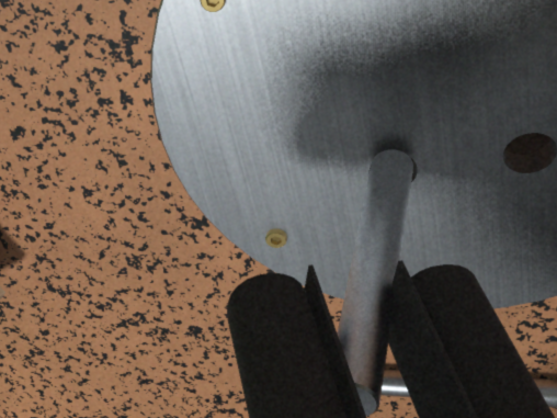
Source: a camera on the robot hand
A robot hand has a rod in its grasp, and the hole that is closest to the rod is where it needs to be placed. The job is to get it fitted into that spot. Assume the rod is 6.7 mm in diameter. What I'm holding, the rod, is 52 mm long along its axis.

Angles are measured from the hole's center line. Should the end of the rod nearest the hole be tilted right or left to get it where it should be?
left
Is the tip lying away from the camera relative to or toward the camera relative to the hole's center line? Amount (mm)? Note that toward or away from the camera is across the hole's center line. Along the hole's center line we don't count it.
toward, 2.4 mm
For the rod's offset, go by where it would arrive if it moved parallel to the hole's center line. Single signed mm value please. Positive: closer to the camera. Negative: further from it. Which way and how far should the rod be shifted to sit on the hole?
-2.4
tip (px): (392, 165)
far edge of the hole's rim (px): (393, 189)
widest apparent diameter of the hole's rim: 48 px
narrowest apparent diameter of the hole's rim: 37 px
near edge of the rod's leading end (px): (391, 148)
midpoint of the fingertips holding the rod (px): (347, 295)
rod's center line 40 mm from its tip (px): (363, 332)
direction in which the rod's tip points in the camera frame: [0.35, -0.66, 0.67]
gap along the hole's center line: 1.6 mm
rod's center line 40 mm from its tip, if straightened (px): (395, 336)
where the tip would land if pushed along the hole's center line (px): (392, 159)
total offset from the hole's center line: 2.4 mm
